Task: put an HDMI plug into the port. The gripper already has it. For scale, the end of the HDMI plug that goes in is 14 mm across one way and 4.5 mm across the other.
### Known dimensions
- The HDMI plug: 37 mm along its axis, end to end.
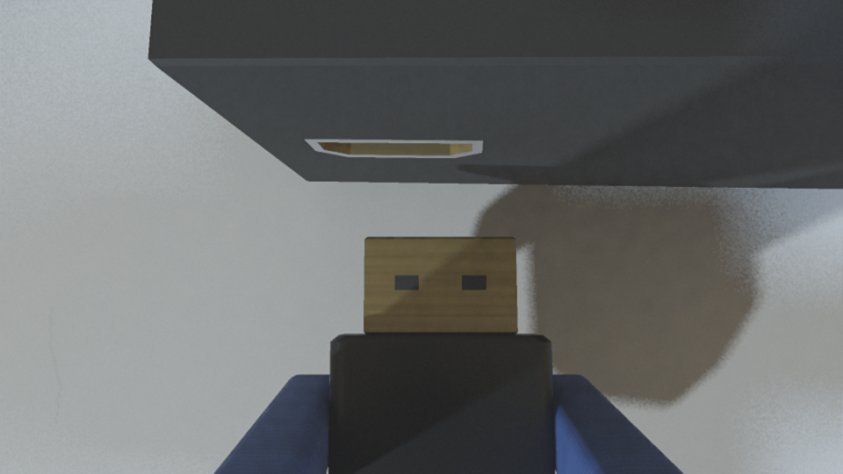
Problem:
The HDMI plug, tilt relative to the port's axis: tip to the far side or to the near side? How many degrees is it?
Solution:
Far side, 1.2°
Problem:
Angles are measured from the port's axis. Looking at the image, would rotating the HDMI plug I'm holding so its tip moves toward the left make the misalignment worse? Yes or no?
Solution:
Yes
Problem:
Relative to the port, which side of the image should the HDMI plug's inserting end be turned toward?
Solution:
Right
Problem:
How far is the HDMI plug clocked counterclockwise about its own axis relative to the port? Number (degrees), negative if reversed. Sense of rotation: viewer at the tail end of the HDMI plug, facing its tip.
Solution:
-5.2
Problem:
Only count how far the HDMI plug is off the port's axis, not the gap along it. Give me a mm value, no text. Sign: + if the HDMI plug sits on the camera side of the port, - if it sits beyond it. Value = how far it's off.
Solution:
-1.4
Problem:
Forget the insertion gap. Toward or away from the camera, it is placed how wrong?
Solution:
Too far away from the camera
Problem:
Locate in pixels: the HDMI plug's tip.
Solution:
(439, 239)
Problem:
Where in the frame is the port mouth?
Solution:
(396, 148)
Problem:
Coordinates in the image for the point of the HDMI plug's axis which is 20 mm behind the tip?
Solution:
(440, 455)
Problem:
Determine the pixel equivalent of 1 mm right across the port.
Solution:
10.5
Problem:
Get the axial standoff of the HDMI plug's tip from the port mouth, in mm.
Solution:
8.4 mm
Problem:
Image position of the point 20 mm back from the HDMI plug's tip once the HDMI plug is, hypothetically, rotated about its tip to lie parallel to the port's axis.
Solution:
(433, 454)
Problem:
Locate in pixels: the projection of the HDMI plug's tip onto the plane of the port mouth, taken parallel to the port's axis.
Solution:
(441, 153)
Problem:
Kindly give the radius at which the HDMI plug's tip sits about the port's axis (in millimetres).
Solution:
4.6 mm
